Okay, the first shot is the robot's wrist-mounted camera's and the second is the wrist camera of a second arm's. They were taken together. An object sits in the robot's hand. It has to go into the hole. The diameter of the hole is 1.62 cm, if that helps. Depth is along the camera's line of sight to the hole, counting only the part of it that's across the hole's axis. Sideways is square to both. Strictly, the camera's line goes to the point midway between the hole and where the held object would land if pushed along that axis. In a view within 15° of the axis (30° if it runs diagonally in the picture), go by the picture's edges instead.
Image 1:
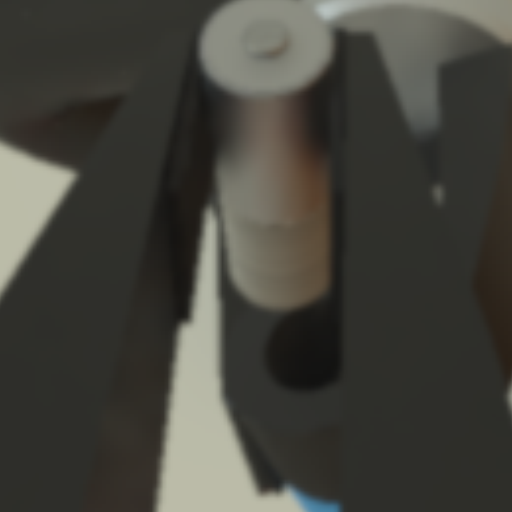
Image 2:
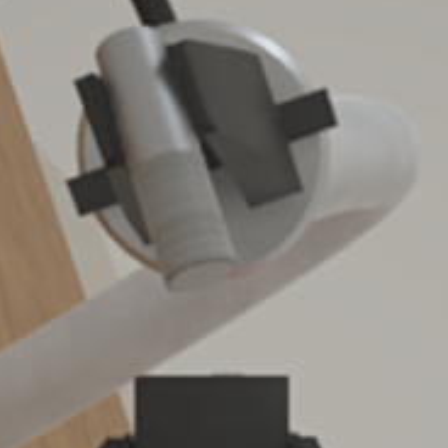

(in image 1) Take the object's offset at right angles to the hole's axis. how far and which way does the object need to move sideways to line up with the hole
1.6 mm left
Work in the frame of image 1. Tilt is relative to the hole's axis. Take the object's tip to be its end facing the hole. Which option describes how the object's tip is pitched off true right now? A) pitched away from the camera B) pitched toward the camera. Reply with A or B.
A
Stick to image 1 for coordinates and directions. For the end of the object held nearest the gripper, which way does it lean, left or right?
right
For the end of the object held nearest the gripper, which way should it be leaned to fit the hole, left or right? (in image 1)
left
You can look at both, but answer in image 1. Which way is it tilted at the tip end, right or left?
left
